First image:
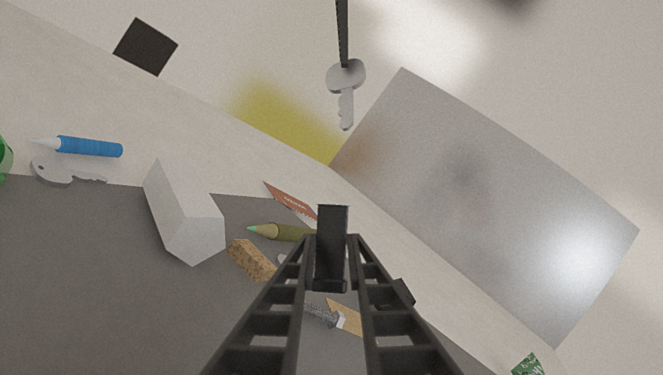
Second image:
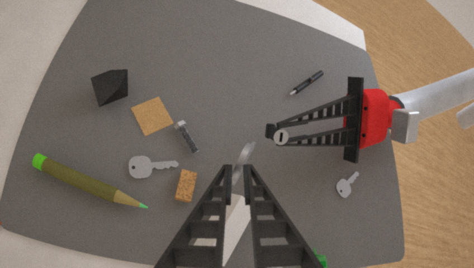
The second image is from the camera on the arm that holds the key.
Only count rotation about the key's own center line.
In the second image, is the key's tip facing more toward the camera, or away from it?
away
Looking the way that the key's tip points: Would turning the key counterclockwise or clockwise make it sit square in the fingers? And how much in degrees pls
22° counterclockwise
